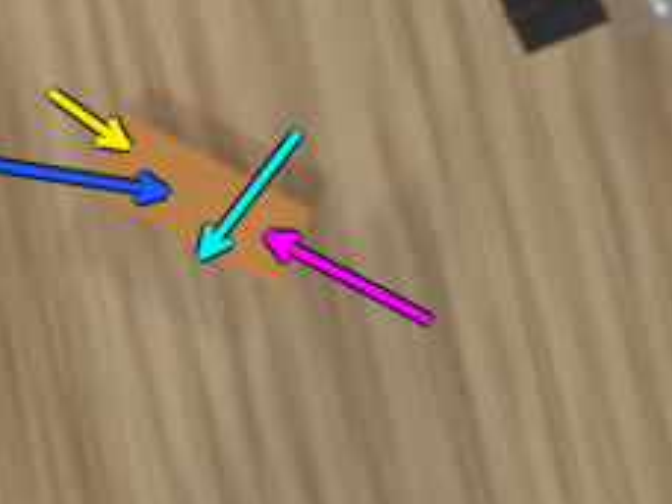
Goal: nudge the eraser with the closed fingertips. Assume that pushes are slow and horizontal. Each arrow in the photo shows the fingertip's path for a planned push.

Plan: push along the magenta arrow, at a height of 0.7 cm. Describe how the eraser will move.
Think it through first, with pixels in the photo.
The push goes from (427, 319) to (269, 236).
In the photo, it goes mostly left.
The center of mass is at (198, 199).
The push's line passes through the center of mass.
Pushing left, through the center of mass, slides it with almost no turn.
Answer: It slides along with almost no turn.
